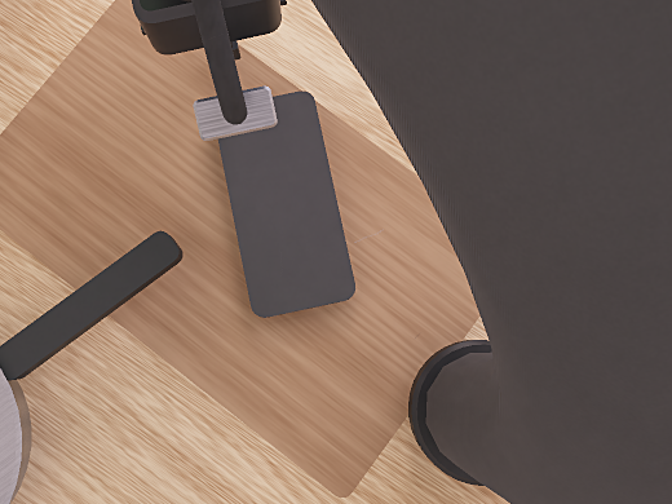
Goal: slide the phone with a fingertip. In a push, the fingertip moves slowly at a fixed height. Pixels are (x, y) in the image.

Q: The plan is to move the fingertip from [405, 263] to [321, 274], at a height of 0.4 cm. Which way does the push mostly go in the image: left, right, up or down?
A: left

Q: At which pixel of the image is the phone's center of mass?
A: [283, 202]

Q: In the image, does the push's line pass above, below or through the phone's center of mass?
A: Below it

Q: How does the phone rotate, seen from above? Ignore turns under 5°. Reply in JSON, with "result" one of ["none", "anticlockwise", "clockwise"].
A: {"result": "clockwise"}
